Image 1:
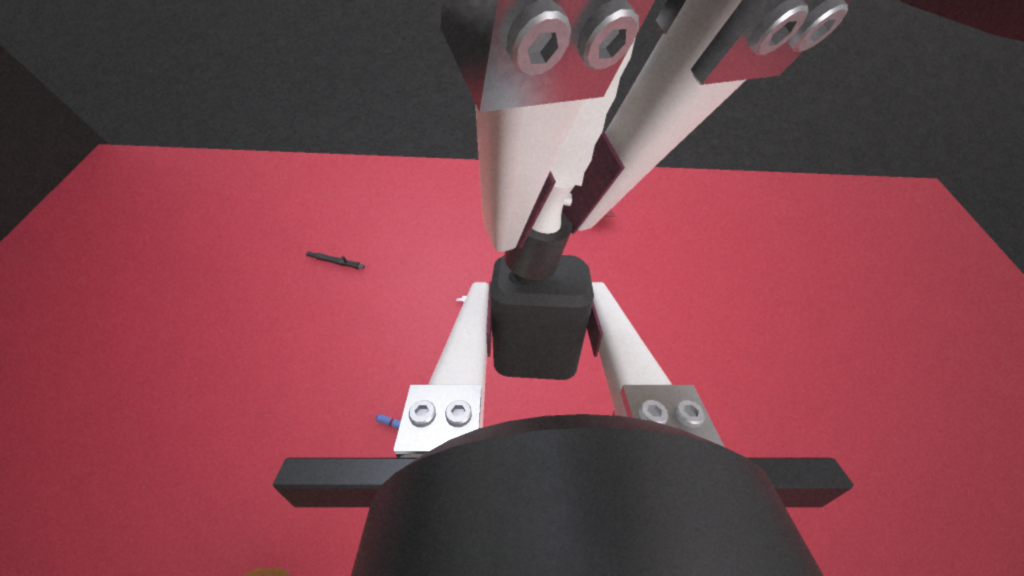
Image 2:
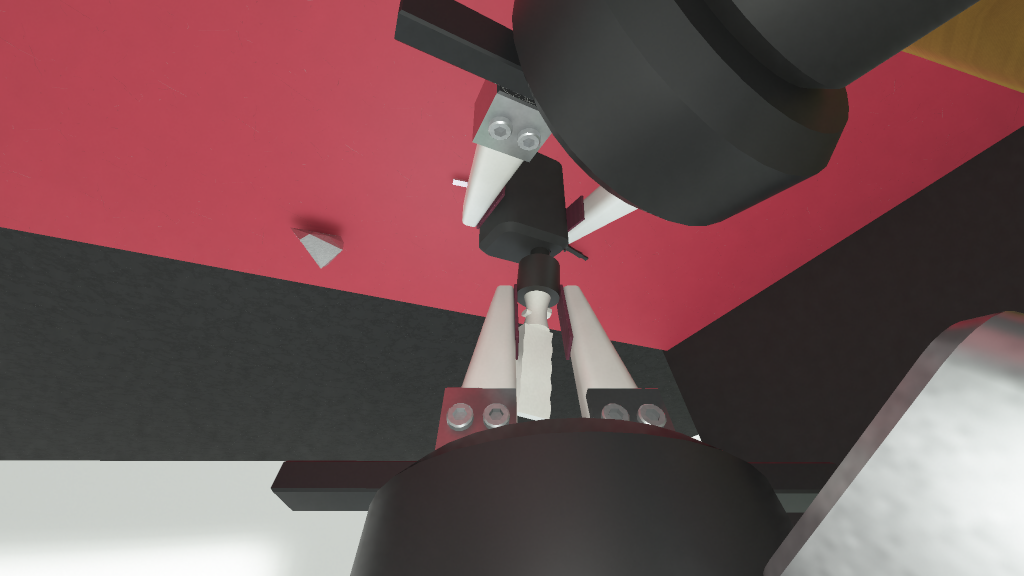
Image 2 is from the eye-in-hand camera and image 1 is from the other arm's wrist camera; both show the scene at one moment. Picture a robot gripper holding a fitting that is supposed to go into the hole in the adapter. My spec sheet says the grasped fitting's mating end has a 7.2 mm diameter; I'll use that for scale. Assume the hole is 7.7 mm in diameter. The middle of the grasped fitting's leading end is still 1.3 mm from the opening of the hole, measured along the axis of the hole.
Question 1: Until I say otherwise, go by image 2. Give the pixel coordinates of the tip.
(539, 252)
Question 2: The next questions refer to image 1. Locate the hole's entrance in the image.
(520, 276)
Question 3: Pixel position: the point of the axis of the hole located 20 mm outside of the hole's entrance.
(522, 217)
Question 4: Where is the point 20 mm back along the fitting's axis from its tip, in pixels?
(542, 222)
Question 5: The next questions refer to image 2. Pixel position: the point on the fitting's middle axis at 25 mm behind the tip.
(536, 309)
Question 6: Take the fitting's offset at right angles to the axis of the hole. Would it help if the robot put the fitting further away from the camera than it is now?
Yes
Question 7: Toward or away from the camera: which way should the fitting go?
Away from the camera
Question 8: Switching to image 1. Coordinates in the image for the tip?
(525, 276)
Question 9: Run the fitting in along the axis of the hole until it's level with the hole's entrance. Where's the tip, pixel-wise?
(525, 279)
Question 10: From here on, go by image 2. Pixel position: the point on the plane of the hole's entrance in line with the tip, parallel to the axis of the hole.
(539, 249)
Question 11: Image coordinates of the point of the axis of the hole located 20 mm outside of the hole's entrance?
(543, 300)
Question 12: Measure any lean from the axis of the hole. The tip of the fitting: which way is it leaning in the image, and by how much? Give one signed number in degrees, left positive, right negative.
-4.7°
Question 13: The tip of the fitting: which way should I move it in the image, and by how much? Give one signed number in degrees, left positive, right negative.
4.7°
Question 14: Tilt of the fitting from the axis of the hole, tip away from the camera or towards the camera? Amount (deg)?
11.4° away
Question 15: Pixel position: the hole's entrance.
(540, 252)
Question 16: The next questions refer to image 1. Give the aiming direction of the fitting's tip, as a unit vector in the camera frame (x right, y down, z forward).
[-0.17, 0.64, 0.75]
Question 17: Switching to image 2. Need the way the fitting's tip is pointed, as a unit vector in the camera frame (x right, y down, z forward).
[0.10, -0.84, 0.54]
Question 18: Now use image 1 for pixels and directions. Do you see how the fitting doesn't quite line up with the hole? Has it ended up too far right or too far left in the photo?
It's ended up too far right.
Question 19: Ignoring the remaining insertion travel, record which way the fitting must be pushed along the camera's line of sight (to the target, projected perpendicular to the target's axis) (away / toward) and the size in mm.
Away, 1.4 mm
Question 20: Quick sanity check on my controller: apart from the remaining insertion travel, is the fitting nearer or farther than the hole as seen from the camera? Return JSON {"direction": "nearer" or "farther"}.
{"direction": "nearer"}
